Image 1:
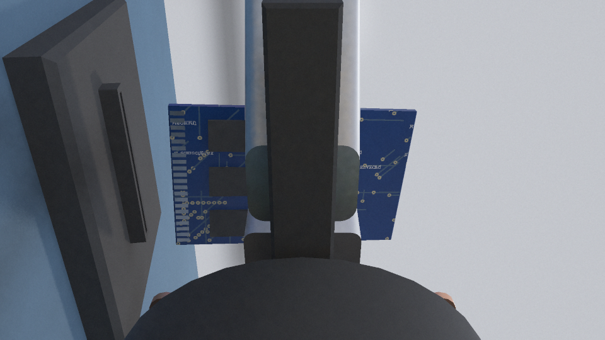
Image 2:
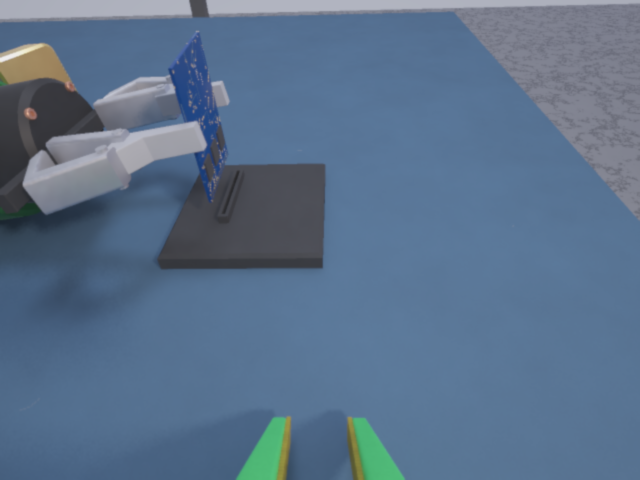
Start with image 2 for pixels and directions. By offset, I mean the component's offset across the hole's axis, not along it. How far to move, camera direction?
0.7 mm away from the camera.

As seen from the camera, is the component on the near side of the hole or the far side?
near

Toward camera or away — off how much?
0.7 mm toward the camera.

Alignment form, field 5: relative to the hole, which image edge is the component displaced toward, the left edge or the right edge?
Left edge

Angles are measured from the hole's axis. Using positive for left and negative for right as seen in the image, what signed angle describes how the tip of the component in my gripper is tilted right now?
-2°

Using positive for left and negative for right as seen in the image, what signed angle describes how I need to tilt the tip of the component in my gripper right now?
2°

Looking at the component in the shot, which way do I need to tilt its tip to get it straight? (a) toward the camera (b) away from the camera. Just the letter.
a

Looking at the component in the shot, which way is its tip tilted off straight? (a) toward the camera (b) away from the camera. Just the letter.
b
